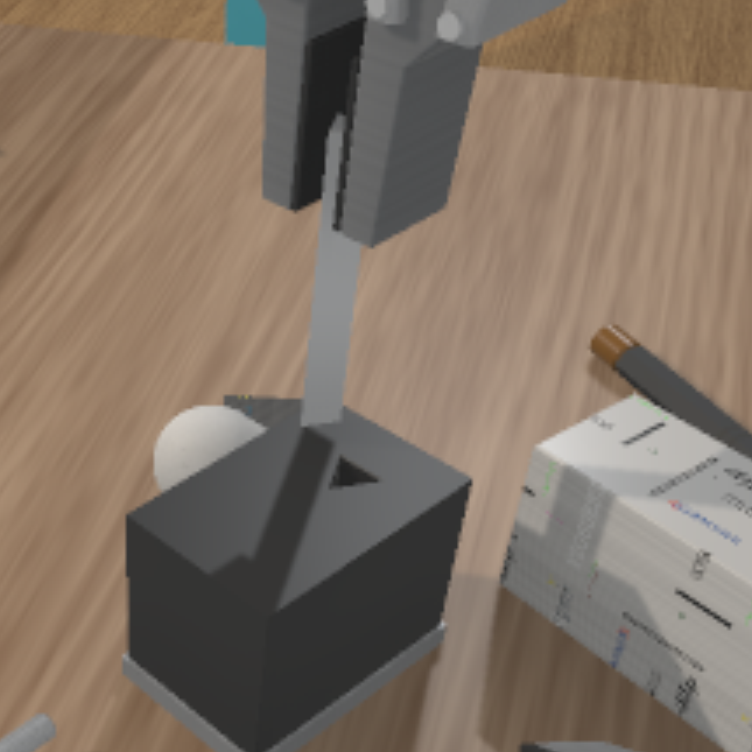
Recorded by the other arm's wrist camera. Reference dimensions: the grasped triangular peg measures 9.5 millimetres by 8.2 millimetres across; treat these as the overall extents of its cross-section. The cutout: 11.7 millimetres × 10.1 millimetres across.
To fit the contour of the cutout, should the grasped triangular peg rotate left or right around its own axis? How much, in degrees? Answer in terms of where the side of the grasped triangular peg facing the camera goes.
Hard to tell from this view: probably between 7 degrees left and 24 degrees right. I'd look again from closer, or from another side.
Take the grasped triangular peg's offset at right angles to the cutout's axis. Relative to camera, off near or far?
Far
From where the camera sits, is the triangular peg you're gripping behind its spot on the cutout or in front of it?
Behind
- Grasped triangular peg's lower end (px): (316, 417)
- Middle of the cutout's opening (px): (351, 474)
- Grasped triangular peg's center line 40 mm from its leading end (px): (332, 264)
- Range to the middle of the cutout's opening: 30.6 cm
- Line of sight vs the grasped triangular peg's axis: 53 degrees
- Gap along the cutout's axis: 0.0033 m
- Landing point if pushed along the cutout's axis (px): (315, 428)
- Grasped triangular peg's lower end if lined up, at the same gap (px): (352, 462)
